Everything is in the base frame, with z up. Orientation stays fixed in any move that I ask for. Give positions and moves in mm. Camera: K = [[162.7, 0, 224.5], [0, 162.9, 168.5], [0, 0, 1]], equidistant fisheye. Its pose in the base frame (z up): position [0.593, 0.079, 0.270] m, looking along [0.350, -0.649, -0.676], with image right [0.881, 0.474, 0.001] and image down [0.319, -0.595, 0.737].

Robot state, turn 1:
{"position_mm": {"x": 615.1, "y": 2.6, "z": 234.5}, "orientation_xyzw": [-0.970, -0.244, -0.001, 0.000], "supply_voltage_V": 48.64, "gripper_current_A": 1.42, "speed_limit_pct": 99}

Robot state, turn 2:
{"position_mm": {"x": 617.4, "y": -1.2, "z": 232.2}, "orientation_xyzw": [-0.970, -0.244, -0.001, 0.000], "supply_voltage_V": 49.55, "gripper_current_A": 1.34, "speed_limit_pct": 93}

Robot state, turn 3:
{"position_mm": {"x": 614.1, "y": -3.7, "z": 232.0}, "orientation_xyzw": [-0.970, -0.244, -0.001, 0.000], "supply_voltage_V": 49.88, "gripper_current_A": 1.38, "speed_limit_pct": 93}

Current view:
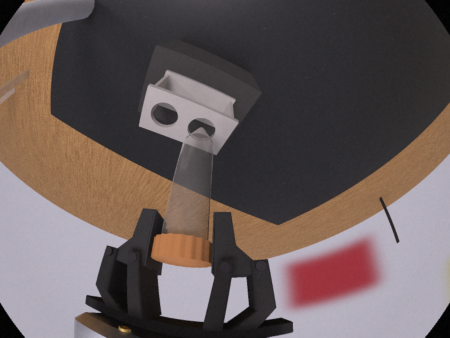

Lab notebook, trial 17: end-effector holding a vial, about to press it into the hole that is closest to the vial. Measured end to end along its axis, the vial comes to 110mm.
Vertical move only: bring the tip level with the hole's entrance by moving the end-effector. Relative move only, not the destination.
{"x": 0.0, "y": 0.0, "z": -0.2}
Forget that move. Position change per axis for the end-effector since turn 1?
{"x": -1.0, "y": -6.3, "z": -2.5}
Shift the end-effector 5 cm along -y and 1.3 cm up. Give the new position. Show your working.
Now at {"x": 614.1, "y": -3.7, "z": 232.0}
Move by {"x": 0.0, "y": -50.0, "z": 13.0}
x: 614.1 + 0.0 = 614.1
y: -3.7 - 50.0 = -53.7
z: 232.0 + 13.0 = 245.0
Answer: {"x": 614.1, "y": -53.7, "z": 245.0}
